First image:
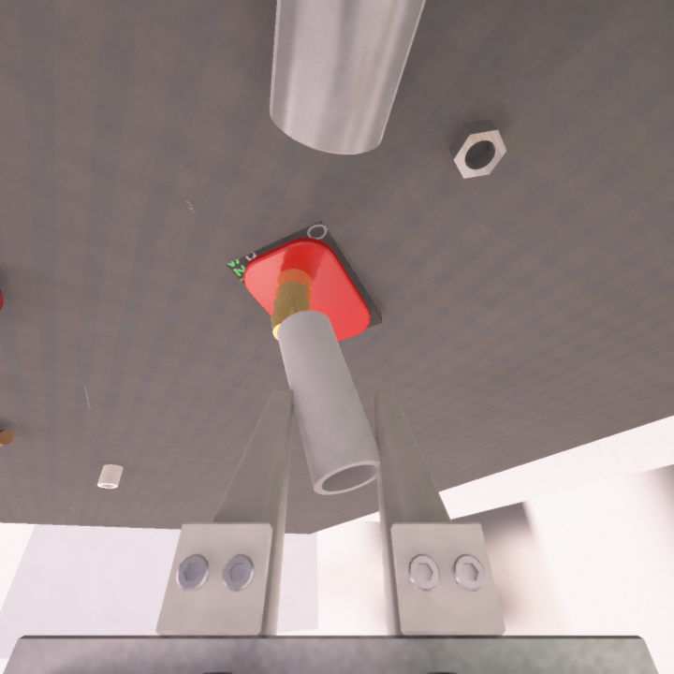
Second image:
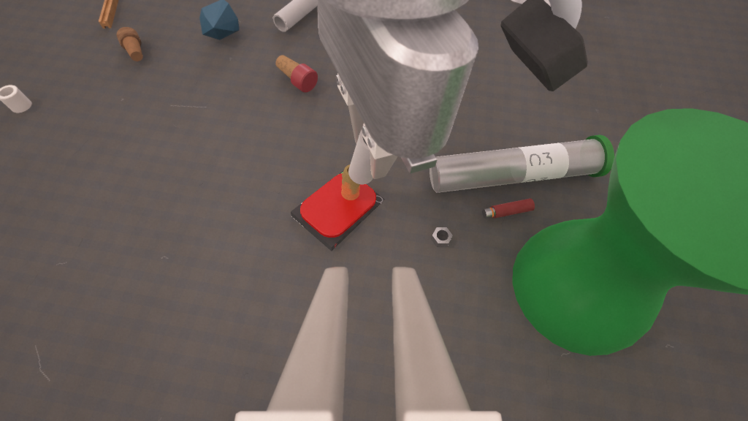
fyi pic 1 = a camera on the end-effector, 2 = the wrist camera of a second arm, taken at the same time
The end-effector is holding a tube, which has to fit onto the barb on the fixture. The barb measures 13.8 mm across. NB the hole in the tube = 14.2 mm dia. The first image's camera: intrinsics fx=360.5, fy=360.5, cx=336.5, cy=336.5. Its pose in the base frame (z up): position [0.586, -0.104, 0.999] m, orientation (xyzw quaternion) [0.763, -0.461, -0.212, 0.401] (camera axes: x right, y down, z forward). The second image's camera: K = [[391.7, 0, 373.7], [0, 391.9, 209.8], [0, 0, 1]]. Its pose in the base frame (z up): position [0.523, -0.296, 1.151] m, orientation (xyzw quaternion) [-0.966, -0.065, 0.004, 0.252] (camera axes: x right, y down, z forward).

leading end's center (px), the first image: (304, 329)
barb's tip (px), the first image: (288, 333)
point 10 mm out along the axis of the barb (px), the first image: (286, 356)
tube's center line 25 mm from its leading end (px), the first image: (323, 392)
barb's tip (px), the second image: (352, 170)
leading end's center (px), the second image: (361, 172)
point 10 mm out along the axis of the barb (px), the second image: (352, 161)
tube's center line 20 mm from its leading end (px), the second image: (366, 160)
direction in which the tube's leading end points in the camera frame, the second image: [-0.19, 0.31, 0.93]
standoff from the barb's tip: 2.6 mm
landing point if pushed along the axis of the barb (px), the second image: (361, 174)
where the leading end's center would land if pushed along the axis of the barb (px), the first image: (304, 324)
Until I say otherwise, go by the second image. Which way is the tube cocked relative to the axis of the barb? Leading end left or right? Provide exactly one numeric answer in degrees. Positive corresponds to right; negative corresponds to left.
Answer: -6.2
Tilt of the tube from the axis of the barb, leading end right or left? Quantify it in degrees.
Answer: 6.2 degrees left
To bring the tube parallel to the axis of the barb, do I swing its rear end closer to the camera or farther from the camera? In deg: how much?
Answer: 14.9 degrees farther
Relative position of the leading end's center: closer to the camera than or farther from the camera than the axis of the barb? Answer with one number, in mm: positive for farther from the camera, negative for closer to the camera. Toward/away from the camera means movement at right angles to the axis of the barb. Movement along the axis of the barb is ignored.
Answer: -3.3
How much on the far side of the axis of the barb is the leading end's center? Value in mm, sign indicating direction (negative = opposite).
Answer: -3.3
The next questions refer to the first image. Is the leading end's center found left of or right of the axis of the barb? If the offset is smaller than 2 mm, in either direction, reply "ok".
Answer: right
